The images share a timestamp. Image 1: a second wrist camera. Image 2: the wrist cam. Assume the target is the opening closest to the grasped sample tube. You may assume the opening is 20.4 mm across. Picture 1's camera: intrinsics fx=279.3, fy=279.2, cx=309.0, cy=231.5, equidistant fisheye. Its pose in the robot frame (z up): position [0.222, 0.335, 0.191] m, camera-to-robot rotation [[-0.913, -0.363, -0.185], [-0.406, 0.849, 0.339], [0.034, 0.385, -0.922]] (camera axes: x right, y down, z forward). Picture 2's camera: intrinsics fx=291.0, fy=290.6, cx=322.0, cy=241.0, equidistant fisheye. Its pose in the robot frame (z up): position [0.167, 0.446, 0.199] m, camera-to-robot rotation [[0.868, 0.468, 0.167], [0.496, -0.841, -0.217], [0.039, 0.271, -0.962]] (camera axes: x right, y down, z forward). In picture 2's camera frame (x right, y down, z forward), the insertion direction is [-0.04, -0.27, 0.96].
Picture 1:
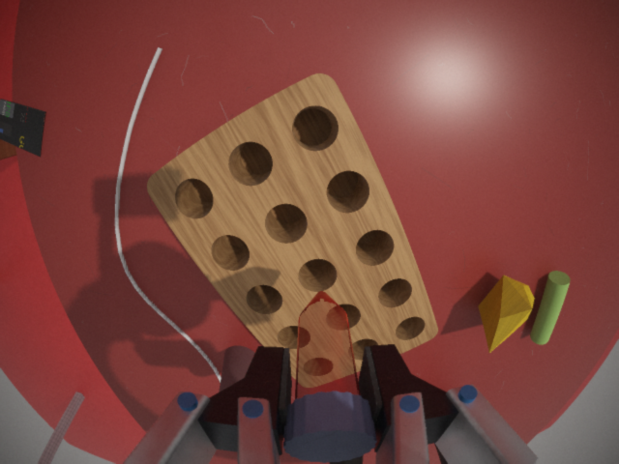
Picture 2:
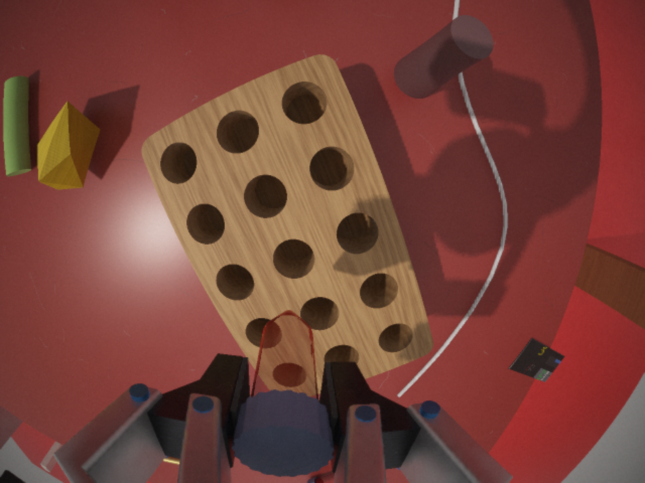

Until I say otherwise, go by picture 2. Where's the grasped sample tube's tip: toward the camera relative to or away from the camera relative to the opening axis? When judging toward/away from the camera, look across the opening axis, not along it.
away
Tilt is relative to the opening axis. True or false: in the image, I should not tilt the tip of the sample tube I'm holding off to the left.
True
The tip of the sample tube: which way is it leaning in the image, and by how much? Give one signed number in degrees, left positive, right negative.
2°
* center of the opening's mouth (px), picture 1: [317, 275]
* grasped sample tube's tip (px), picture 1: [321, 295]
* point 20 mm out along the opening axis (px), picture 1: [320, 298]
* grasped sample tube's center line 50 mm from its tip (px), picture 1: [327, 404]
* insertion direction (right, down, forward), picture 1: [-0.03, -0.38, 0.92]
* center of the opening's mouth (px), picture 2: [293, 259]
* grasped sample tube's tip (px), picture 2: [288, 314]
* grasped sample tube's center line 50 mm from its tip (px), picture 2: [284, 411]
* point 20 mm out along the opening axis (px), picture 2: [291, 275]
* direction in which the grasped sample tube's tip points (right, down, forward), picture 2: [-0.07, -0.26, 0.96]
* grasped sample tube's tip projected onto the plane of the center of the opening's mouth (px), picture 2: [293, 280]
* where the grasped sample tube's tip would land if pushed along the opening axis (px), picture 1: [316, 256]
